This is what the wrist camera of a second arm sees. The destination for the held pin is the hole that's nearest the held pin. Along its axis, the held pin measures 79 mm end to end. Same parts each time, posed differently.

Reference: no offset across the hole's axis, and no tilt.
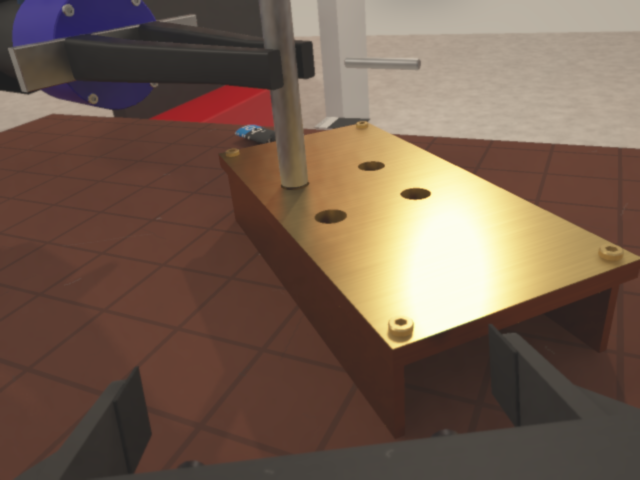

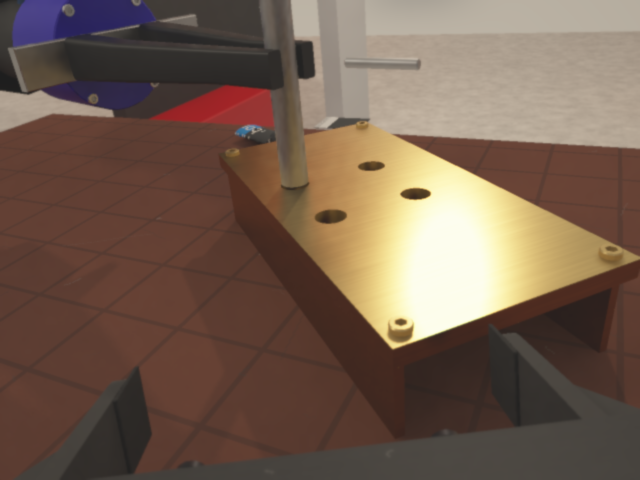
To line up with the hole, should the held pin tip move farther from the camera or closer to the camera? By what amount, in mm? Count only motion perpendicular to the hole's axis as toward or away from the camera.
farther, 0.1 mm
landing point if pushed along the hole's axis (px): (295, 184)

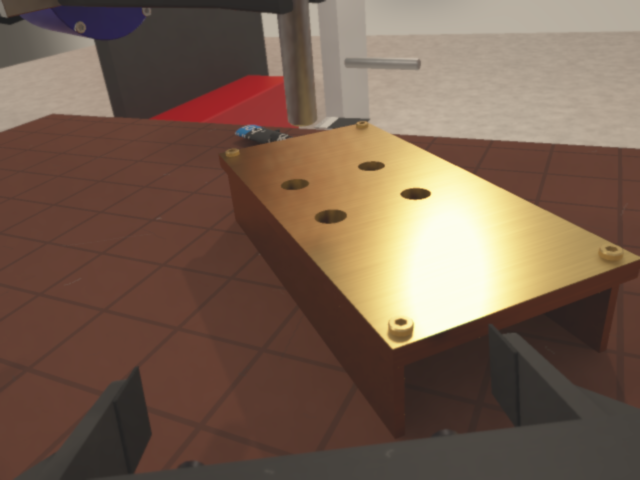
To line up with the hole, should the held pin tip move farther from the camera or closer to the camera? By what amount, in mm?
farther, 5.0 mm
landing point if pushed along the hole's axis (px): (309, 187)

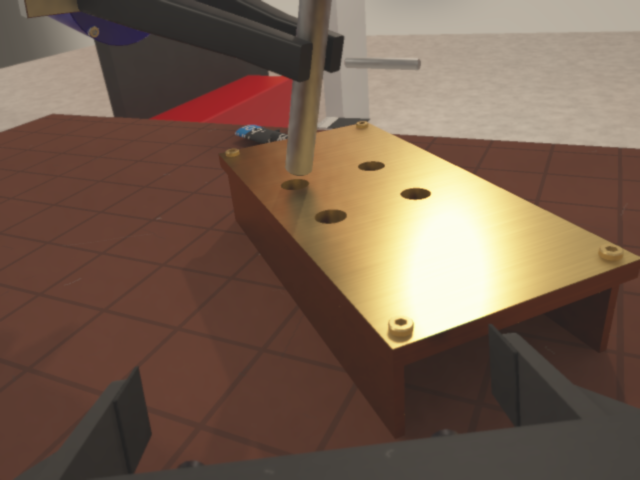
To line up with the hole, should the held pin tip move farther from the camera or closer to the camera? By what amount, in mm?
closer, 3.2 mm
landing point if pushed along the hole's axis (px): (299, 180)

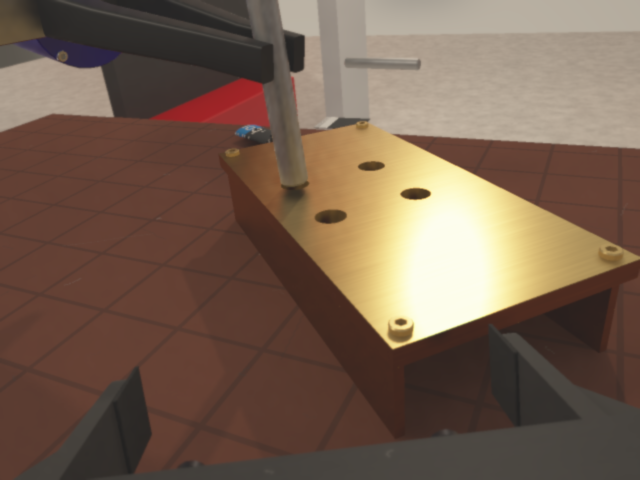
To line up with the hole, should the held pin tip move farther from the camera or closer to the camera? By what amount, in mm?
farther, 3.5 mm
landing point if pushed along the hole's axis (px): (295, 187)

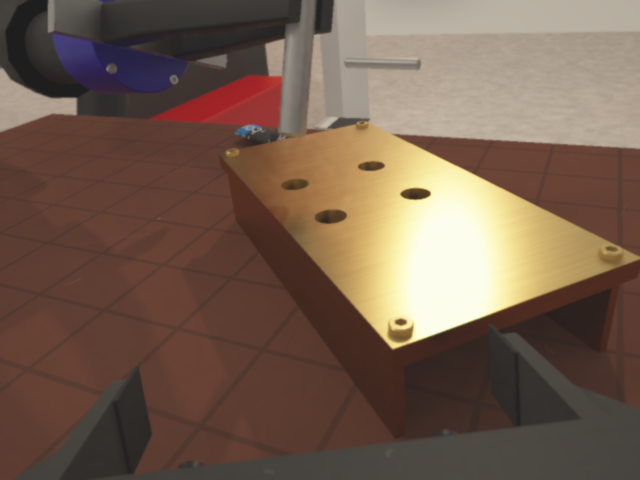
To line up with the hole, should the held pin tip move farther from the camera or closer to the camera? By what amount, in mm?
closer, 1.8 mm
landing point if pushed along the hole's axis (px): (296, 182)

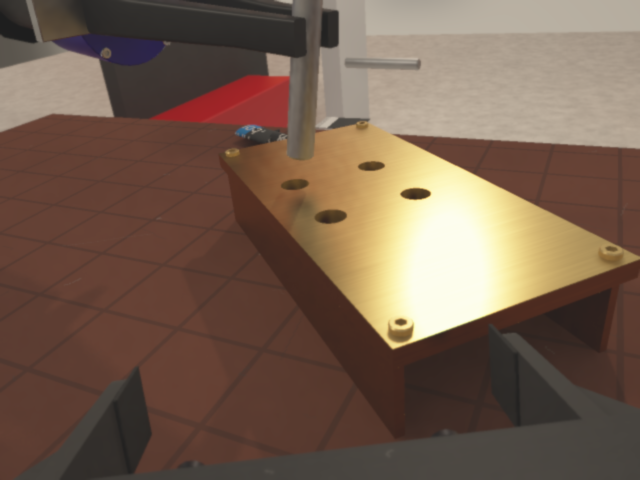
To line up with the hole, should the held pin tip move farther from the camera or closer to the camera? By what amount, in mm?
closer, 3.7 mm
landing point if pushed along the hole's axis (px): (302, 180)

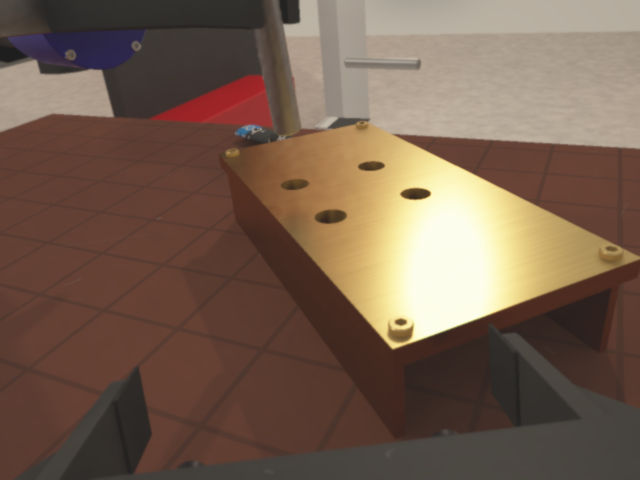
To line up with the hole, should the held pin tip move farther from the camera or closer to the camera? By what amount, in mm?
closer, 6.3 mm
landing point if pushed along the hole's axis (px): (293, 178)
